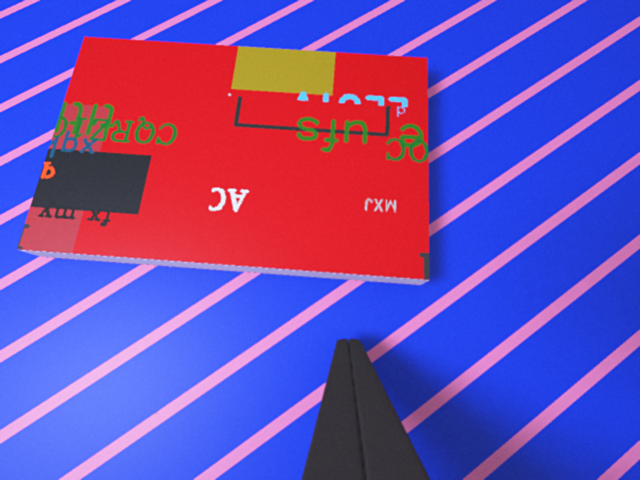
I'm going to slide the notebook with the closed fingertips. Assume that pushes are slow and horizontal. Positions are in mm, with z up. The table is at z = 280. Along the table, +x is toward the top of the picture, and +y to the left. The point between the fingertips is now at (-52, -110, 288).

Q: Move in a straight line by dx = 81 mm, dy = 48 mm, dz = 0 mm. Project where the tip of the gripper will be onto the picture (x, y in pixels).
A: (228, 143)

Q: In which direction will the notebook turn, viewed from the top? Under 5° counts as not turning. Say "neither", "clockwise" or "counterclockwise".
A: neither

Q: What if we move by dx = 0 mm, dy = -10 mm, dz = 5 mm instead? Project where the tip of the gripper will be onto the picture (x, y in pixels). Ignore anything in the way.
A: (377, 345)

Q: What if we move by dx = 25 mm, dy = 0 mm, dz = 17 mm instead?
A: (350, 266)

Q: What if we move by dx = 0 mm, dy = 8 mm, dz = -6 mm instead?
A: (324, 345)

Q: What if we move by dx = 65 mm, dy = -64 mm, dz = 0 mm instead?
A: (501, 178)
